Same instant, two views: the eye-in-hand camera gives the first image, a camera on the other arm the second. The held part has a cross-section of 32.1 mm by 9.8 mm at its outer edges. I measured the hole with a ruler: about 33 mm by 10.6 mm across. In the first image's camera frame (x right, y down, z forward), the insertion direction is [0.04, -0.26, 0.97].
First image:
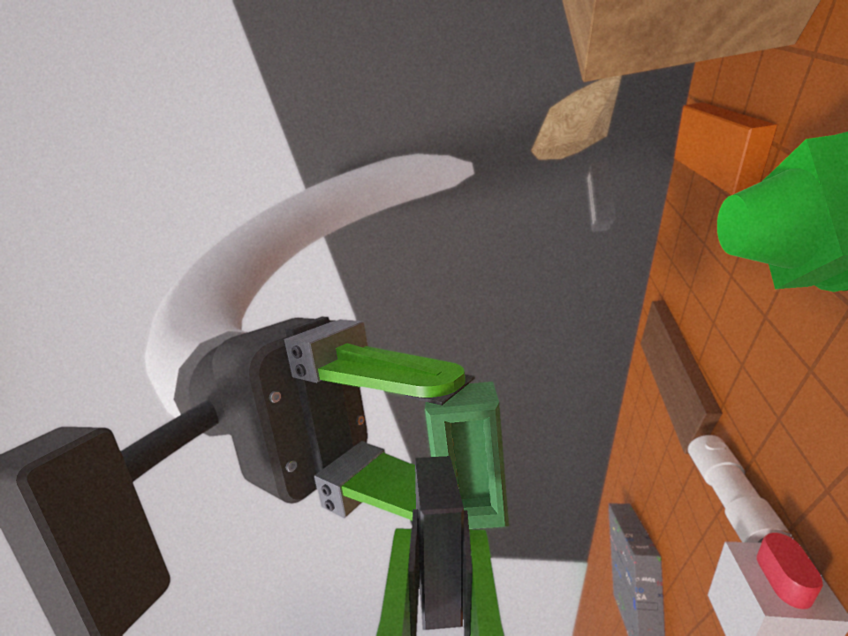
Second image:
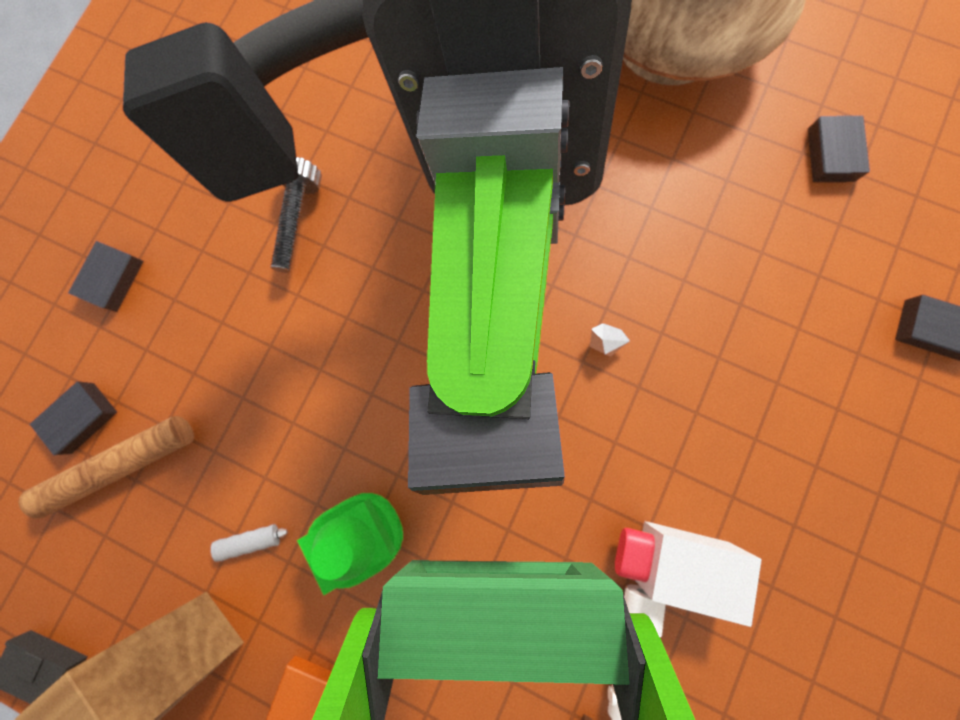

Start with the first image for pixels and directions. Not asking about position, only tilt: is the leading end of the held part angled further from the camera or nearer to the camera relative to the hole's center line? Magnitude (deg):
Further, 4 degrees
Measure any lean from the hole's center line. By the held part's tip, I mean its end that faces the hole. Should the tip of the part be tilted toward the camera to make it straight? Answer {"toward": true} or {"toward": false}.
{"toward": true}
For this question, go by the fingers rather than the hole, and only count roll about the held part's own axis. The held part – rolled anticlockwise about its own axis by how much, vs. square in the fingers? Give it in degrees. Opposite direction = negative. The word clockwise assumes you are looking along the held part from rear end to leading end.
0
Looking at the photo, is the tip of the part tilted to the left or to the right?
To the left.
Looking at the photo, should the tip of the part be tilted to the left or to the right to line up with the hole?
To the right.
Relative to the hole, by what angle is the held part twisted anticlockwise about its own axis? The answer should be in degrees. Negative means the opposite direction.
-6
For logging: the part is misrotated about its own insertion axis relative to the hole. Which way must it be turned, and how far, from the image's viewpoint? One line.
counterclockwise 6 degrees
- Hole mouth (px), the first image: [472, 469]
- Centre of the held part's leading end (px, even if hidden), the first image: [432, 506]
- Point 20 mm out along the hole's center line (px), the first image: [477, 513]
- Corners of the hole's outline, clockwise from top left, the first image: [450, 425], [484, 422], [492, 509], [460, 512]
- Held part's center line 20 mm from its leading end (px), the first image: [441, 561]
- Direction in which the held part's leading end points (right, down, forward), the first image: [-0.07, -0.19, 0.98]
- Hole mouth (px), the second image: [495, 567]
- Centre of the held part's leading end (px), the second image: [488, 488]
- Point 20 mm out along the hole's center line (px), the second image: [494, 477]
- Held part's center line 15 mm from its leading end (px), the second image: [484, 419]
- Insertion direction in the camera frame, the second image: [-0.01, 0.96, -0.27]
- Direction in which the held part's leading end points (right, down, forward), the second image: [0.05, 0.92, -0.39]
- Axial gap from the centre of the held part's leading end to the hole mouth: 0.0175 m
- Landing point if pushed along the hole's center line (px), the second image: [488, 578]
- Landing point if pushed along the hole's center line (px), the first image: [434, 468]
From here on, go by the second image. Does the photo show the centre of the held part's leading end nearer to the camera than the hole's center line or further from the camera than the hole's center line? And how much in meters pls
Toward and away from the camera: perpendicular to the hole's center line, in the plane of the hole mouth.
Nearer, 0.0124 m
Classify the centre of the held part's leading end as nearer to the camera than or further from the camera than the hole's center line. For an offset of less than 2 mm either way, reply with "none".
Nearer
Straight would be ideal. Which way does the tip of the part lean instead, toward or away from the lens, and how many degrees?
Toward the lens, 7°
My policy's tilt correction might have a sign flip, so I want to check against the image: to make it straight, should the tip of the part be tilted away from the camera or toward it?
The tip should be tilted away from the camera.
